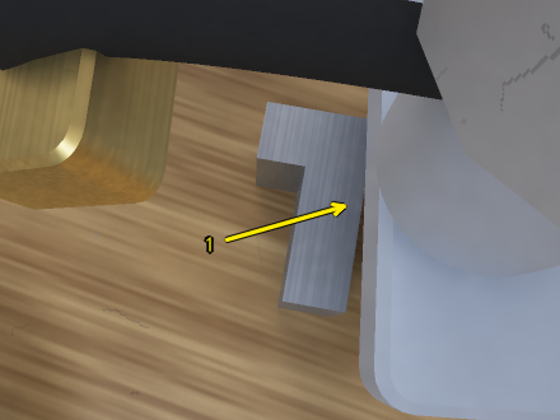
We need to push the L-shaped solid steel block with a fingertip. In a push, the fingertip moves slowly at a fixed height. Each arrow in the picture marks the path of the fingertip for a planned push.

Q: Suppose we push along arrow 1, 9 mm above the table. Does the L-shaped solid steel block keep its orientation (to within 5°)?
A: No
